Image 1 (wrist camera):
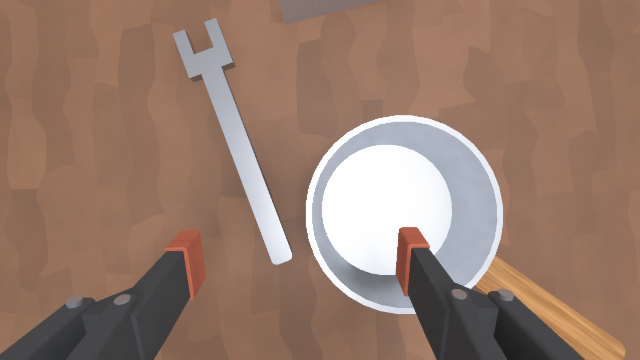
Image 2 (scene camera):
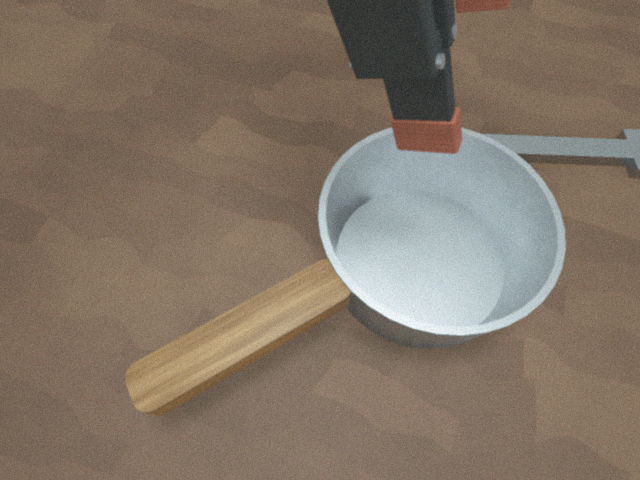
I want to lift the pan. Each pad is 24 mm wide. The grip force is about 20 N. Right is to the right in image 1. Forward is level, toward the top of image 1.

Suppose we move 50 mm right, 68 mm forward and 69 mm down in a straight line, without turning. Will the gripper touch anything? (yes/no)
yes
